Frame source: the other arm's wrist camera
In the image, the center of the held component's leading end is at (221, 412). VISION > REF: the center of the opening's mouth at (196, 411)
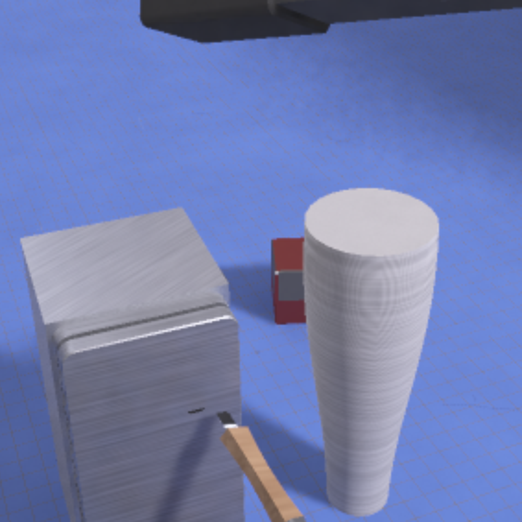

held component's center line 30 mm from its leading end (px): (272, 495)
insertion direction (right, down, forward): [-0.34, -0.47, 0.82]
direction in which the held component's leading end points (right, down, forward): [-0.49, -0.65, 0.58]
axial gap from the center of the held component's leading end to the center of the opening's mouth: 3.5 mm
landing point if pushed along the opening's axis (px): (217, 405)
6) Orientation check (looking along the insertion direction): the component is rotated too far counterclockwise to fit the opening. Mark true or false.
False
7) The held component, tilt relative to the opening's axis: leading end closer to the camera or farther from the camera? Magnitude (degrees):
closer, 19°
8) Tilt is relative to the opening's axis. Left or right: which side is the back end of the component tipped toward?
Right
